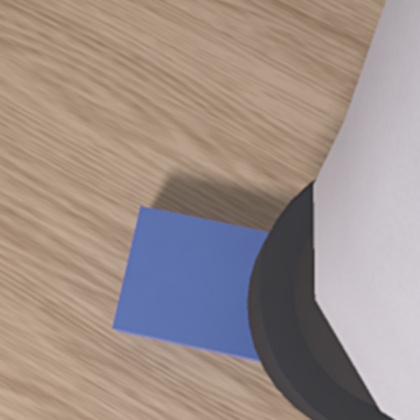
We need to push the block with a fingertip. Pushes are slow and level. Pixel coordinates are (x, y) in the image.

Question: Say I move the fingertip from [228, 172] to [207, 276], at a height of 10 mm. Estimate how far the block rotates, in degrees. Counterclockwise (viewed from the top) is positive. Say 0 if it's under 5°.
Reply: 0
